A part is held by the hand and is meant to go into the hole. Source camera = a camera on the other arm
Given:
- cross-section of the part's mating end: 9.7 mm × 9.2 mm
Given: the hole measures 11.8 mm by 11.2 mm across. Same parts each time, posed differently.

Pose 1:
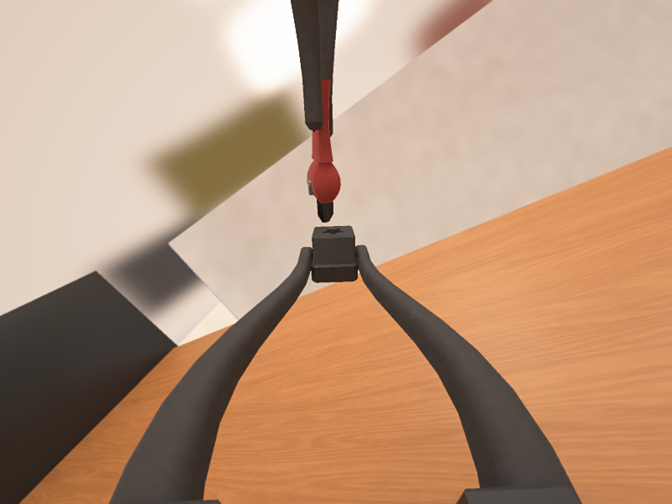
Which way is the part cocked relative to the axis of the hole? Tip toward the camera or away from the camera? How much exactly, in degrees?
away, 8 deg
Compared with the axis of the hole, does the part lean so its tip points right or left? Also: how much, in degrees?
0 deg
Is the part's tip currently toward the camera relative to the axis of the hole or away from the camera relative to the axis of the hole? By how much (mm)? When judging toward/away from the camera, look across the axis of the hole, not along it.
away, 20.3 mm
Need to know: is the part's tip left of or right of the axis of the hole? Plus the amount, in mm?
left, 4.0 mm
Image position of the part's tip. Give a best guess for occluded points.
(325, 221)
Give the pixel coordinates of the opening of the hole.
(333, 231)
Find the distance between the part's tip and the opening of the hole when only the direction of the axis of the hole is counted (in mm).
0.4 mm

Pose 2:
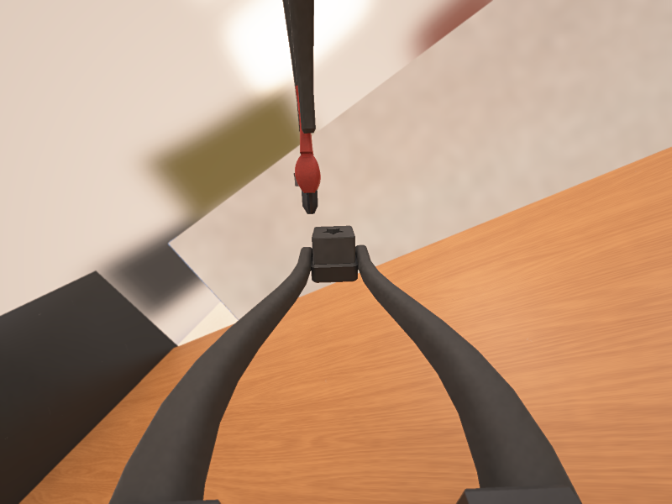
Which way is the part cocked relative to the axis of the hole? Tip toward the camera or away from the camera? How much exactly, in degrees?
toward, 10 deg
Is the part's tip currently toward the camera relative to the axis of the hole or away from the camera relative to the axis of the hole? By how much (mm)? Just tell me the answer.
away, 29.6 mm
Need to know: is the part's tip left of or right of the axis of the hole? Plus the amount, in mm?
left, 12.1 mm
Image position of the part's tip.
(311, 214)
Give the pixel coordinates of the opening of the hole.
(333, 231)
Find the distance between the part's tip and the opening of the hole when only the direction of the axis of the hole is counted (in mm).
3.5 mm

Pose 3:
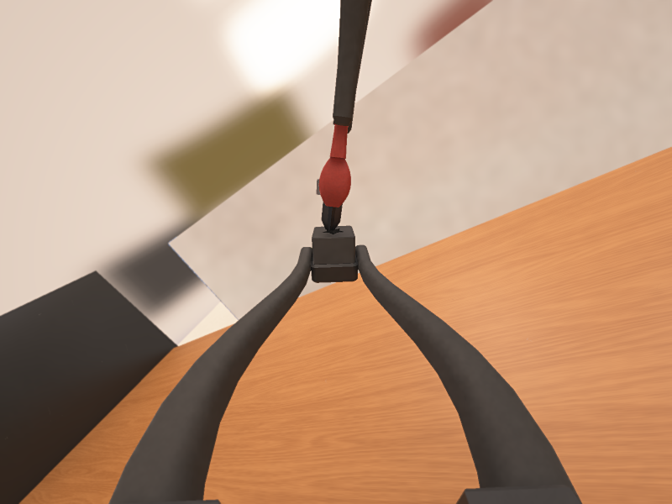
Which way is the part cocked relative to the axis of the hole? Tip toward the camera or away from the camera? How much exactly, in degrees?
0 deg
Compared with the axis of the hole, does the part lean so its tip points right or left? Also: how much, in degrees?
left, 8 deg
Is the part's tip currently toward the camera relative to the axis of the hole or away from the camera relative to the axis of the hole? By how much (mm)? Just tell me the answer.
0.0 mm
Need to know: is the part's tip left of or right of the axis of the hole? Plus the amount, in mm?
left, 1.7 mm
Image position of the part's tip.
(329, 229)
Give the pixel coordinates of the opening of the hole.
(333, 231)
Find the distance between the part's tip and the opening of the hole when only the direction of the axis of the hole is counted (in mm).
0.9 mm

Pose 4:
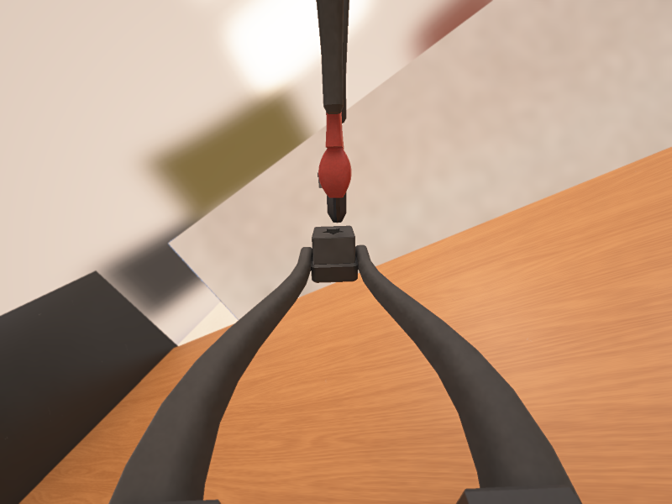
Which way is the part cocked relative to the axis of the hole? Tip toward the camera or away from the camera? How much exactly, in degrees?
toward, 1 deg
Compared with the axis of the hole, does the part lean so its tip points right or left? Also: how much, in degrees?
0 deg
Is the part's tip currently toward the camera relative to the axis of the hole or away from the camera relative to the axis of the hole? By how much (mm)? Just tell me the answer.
away, 0.4 mm
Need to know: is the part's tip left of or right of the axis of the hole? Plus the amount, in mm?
right, 2.4 mm
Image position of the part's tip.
(337, 222)
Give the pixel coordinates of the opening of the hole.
(333, 231)
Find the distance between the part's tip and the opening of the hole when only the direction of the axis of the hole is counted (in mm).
4.7 mm

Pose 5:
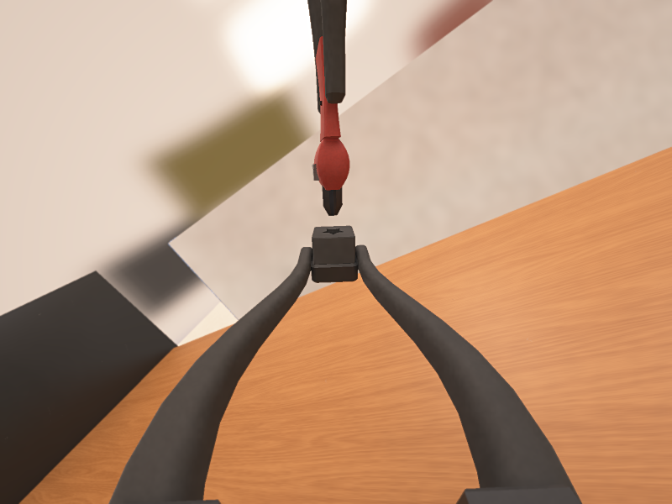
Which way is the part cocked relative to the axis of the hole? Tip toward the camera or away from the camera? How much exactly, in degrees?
toward, 1 deg
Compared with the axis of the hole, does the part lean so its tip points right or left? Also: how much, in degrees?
0 deg
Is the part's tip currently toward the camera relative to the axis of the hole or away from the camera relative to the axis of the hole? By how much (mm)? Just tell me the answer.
0.0 mm
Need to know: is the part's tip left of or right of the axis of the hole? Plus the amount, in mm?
right, 0.1 mm
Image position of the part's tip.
(332, 215)
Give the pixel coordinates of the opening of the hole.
(333, 231)
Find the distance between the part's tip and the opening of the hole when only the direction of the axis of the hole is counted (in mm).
8.4 mm

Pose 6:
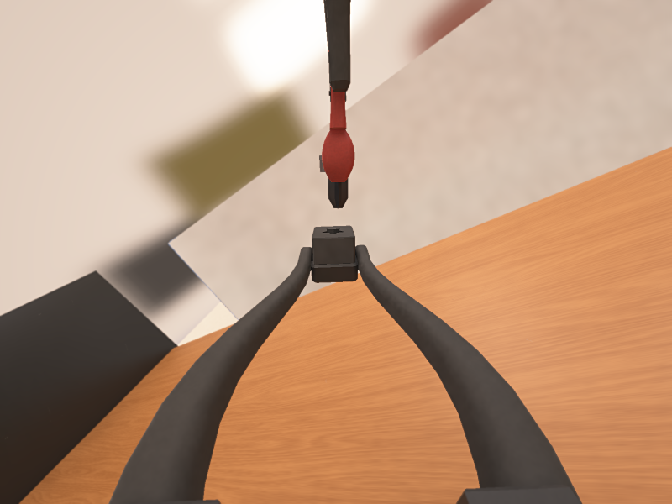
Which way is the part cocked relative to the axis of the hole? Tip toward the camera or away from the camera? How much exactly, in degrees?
0 deg
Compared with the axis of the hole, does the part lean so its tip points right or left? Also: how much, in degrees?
left, 1 deg
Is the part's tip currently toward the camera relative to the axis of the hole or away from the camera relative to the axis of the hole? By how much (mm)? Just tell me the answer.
away, 1.1 mm
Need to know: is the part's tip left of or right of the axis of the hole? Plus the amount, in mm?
right, 2.9 mm
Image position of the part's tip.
(338, 207)
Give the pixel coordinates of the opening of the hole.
(333, 231)
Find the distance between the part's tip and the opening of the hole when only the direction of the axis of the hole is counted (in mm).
11.8 mm

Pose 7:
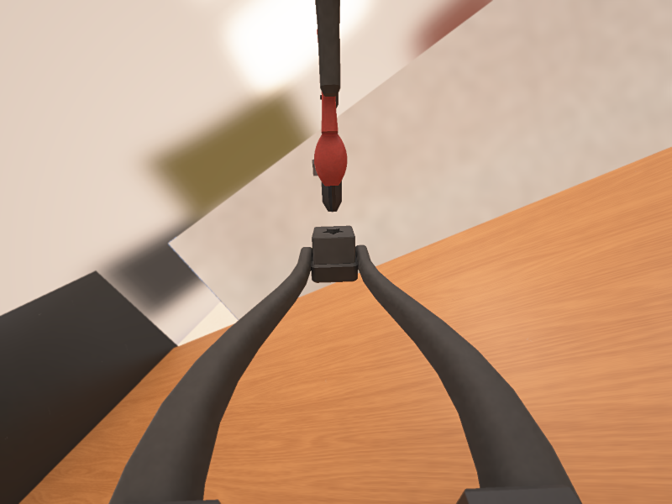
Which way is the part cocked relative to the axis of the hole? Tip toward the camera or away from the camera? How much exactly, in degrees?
0 deg
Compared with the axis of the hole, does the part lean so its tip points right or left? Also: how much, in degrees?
0 deg
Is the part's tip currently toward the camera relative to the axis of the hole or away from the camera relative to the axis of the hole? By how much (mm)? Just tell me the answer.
0.0 mm
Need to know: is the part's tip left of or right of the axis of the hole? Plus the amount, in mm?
0.0 mm
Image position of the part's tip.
(332, 211)
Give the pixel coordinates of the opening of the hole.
(333, 231)
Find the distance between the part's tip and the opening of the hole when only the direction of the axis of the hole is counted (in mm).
10.4 mm

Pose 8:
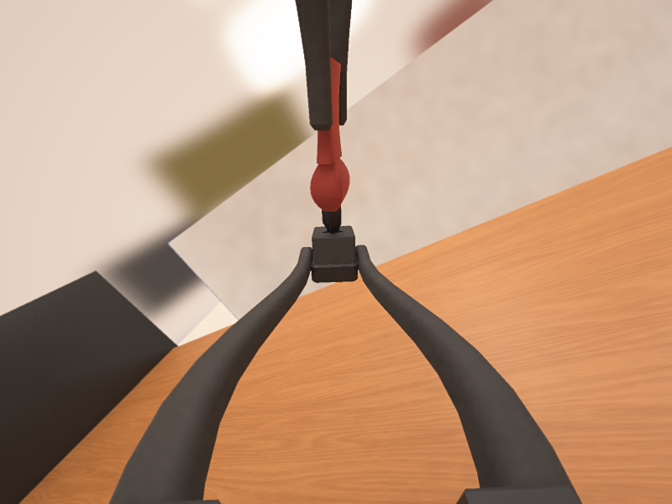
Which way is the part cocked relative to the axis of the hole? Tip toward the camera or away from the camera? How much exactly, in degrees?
away, 11 deg
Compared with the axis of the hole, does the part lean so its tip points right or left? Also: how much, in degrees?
0 deg
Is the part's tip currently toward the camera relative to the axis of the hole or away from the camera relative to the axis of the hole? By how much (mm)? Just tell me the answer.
toward, 1.9 mm
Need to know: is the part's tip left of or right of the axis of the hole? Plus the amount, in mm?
left, 0.1 mm
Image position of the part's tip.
(333, 231)
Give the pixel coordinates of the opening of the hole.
(333, 231)
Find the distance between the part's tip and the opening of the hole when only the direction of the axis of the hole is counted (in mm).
0.6 mm
